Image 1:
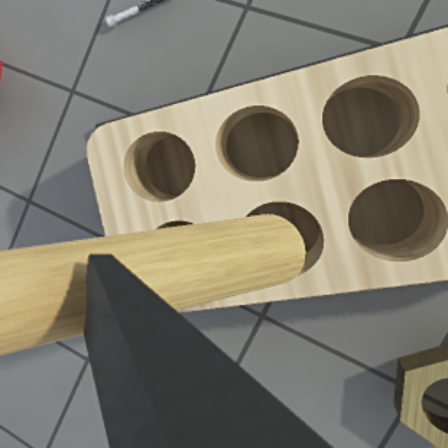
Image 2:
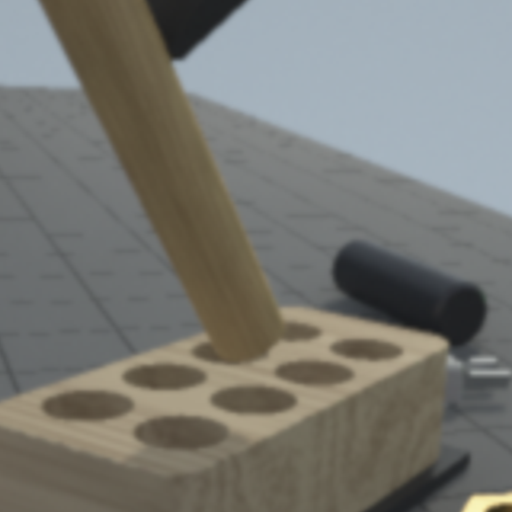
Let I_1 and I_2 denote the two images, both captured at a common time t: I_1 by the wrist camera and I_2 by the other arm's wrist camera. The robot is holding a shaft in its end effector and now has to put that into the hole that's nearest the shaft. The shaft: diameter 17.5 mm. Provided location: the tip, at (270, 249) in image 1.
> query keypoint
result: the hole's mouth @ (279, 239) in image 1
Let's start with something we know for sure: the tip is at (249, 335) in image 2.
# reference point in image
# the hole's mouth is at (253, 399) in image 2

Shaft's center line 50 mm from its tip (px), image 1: (127, 277)
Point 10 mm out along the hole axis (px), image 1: (279, 244)
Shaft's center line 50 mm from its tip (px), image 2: (160, 146)
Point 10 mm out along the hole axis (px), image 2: (254, 359)
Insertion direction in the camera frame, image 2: [-0.07, 0.91, 0.40]
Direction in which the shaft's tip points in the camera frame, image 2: [0.25, 0.66, 0.71]
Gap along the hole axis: 16.2 mm
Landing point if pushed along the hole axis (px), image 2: (249, 401)
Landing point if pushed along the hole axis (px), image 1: (272, 240)

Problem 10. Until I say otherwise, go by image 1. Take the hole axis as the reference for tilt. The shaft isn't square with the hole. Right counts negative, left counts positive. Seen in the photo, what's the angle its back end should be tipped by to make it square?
-30°

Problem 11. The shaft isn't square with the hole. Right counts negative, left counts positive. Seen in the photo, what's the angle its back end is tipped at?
30°

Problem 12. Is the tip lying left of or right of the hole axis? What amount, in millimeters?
Left, 1.8 mm

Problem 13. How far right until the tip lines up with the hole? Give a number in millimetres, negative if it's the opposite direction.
1.8

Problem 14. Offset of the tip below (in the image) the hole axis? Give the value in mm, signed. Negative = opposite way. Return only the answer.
0.4

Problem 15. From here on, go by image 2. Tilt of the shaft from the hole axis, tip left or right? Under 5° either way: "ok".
Right

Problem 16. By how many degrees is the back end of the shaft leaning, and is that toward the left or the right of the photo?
21°, toward the left.
